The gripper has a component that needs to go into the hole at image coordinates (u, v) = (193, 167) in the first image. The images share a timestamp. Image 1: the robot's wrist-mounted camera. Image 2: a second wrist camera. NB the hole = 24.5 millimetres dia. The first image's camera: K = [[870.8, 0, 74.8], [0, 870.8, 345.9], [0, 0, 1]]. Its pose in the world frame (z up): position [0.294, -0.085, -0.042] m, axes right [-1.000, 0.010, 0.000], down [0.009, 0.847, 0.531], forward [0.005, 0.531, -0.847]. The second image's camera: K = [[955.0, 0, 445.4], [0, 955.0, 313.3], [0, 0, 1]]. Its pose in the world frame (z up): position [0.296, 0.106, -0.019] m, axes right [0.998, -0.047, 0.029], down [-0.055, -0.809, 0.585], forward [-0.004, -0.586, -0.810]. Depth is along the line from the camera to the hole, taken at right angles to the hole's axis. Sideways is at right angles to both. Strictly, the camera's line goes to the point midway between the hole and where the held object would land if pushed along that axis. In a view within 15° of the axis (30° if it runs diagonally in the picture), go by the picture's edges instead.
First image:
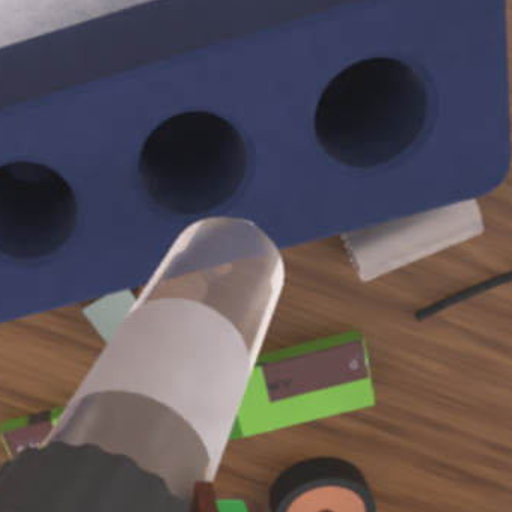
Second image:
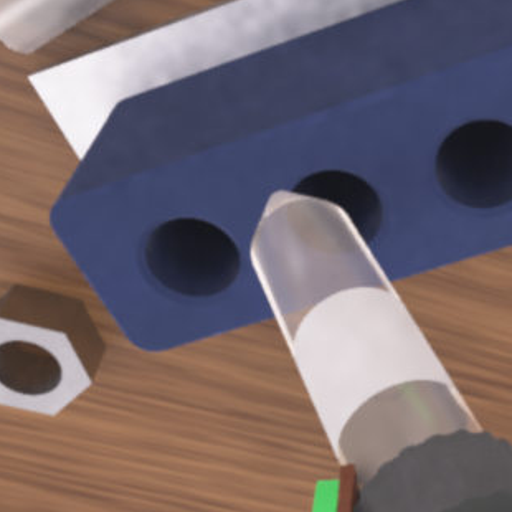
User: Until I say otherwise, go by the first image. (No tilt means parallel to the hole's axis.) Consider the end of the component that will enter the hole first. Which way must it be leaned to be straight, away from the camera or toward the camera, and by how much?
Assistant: Toward the camera, 9°

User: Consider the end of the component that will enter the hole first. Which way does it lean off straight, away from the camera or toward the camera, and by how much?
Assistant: Away from the camera, 9°

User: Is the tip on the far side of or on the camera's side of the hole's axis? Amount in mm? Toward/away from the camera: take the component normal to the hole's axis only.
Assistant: Far side, 14 mm

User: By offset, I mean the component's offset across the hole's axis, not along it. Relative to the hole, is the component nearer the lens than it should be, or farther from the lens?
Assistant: Farther

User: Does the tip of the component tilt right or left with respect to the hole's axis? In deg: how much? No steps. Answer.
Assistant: Right, 18°

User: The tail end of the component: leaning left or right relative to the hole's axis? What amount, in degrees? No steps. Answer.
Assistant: Left, 18°
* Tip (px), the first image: [244, 232]
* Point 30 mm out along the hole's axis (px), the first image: [211, 222]
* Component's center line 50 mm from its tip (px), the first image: [190, 340]
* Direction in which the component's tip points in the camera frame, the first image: [0.35, -0.48, 0.80]
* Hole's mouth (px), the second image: [334, 216]
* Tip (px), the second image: [280, 201]
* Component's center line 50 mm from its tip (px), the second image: [342, 318]
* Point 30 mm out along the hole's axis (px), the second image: [325, 283]
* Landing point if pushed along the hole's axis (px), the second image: [285, 180]
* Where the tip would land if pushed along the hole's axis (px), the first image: [236, 212]

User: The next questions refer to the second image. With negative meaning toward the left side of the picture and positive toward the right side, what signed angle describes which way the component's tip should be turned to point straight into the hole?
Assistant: +20°
